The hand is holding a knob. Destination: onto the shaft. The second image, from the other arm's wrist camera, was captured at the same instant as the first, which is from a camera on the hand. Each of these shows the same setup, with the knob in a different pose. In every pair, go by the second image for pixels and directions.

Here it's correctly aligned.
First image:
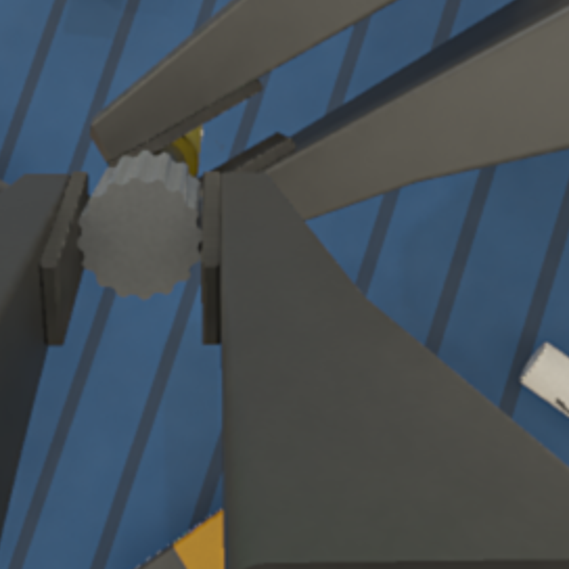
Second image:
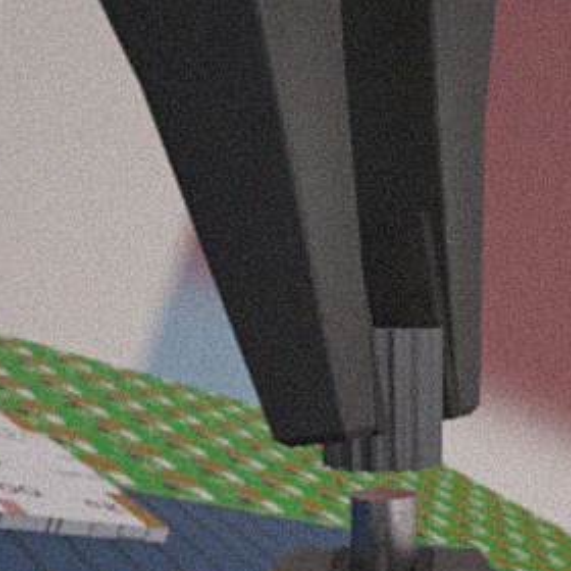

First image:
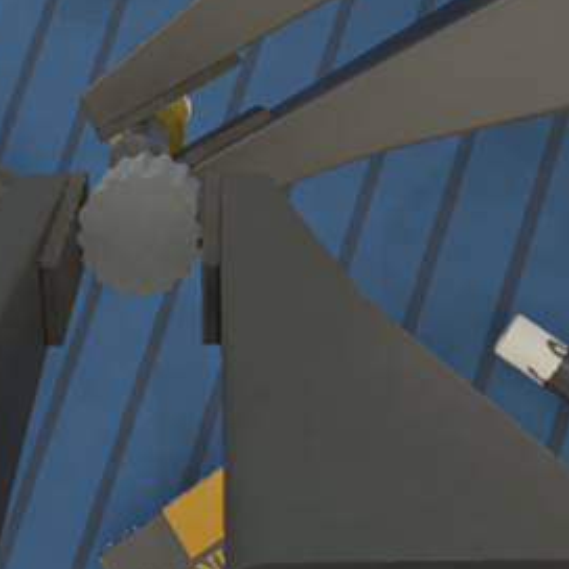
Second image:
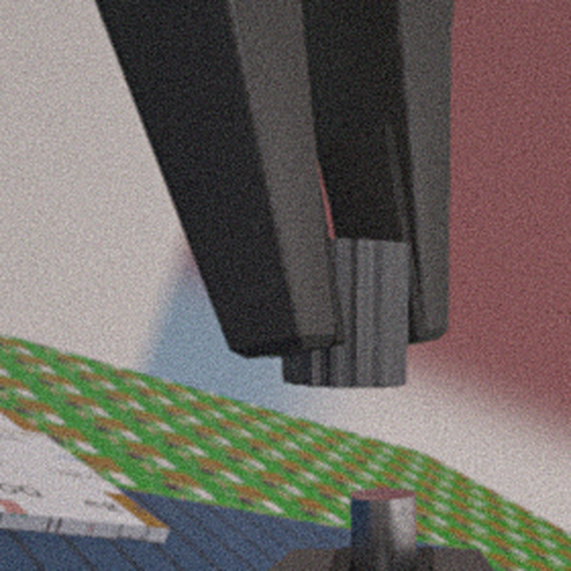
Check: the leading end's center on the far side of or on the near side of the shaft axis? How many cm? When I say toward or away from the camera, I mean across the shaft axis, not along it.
0.05 cm to the near side
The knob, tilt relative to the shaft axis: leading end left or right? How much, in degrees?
1.9° left
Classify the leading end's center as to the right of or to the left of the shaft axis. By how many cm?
0.47 cm left

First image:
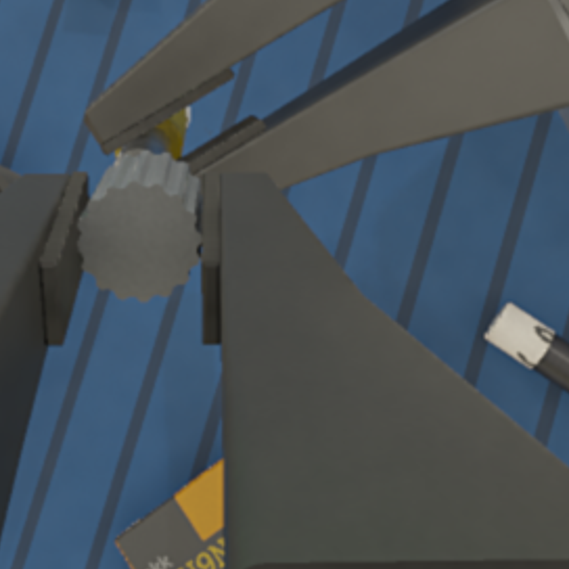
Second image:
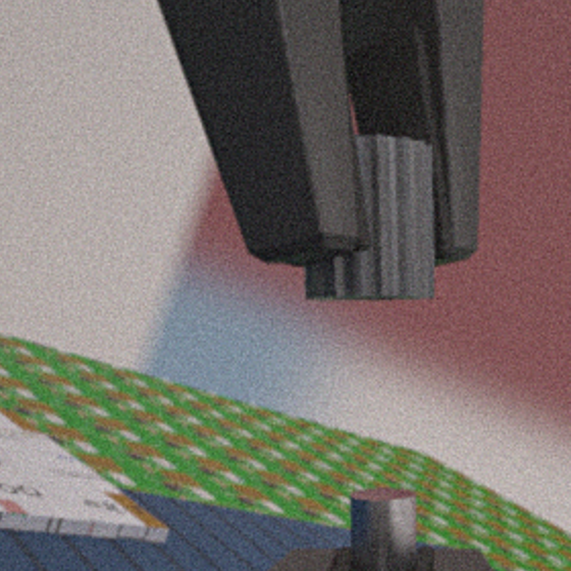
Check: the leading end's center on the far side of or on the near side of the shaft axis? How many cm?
0.39 cm to the near side
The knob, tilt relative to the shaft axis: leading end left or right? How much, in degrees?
0.9° right
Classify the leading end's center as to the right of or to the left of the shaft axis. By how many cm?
0.12 cm left

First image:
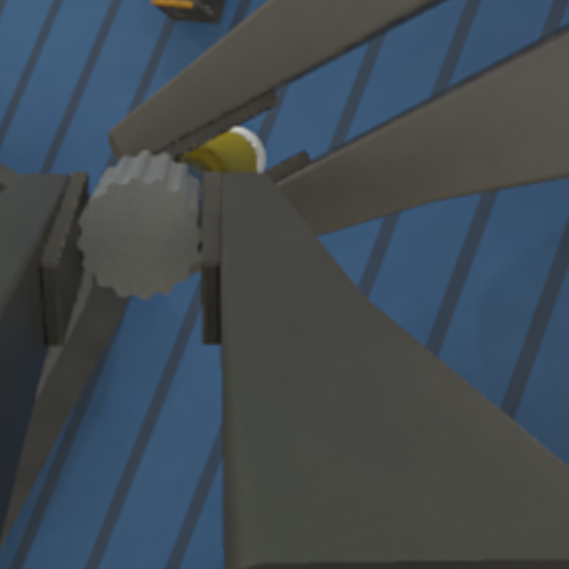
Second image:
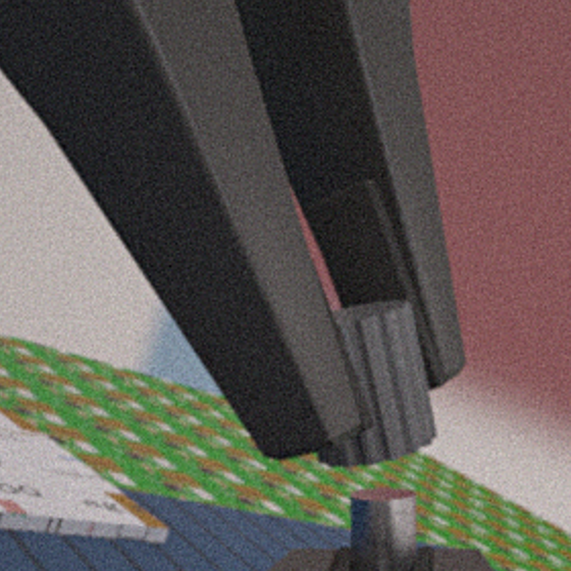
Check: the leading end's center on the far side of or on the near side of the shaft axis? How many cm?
0.12 cm to the near side
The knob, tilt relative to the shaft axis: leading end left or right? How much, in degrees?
11.4° right
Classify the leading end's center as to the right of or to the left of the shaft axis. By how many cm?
0.06 cm left
